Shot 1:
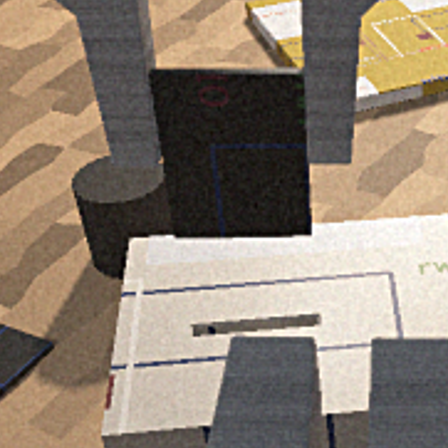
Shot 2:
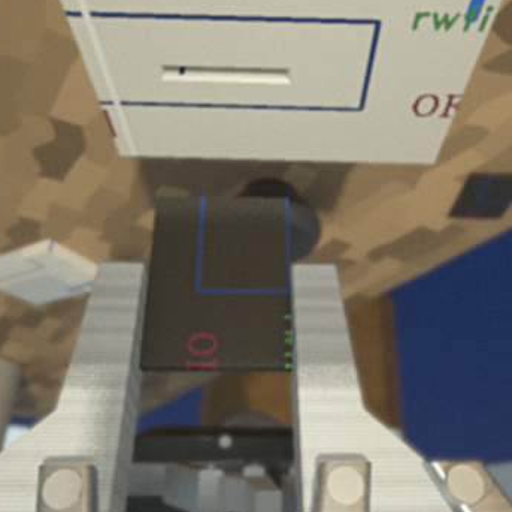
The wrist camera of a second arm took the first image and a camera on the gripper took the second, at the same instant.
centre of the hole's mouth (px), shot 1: [255, 324]
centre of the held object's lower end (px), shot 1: [244, 235]
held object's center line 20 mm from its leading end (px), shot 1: [234, 136]
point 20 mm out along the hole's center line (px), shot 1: [243, 243]
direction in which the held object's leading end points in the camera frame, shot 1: [-0.05, 0.75, 0.66]
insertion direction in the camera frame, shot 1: [-0.01, 0.75, 0.66]
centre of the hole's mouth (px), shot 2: [225, 74]
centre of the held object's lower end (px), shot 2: [222, 199]
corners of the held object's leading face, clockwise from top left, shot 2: [156, 195], [288, 197], [287, 204], [157, 202]
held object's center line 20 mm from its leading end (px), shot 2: [219, 300]
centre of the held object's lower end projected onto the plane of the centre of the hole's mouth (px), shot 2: [231, 94]
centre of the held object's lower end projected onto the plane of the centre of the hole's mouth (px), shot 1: [260, 342]
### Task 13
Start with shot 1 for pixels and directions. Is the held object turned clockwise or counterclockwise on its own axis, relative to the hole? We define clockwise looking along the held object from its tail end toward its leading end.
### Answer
clockwise
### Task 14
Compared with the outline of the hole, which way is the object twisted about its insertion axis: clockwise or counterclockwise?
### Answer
It's twisted clockwise.
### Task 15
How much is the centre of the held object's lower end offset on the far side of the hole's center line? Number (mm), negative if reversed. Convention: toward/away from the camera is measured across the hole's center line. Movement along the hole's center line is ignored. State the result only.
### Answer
-5.6
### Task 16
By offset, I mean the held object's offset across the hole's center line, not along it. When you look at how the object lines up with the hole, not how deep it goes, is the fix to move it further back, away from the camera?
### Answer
Yes
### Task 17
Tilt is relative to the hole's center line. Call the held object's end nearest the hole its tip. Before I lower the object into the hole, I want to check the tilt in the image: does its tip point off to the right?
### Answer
No
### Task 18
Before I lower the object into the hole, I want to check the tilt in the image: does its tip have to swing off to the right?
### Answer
Yes
